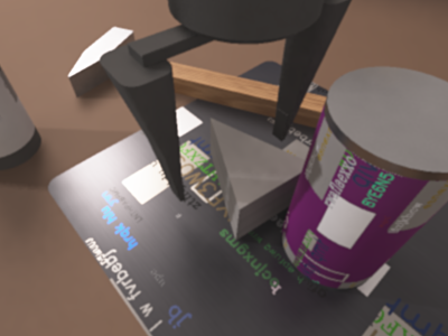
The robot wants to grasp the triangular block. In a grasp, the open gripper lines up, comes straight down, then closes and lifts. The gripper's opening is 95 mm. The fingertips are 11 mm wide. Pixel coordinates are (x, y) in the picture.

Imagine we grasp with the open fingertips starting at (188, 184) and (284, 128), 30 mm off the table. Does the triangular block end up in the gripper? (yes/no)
yes
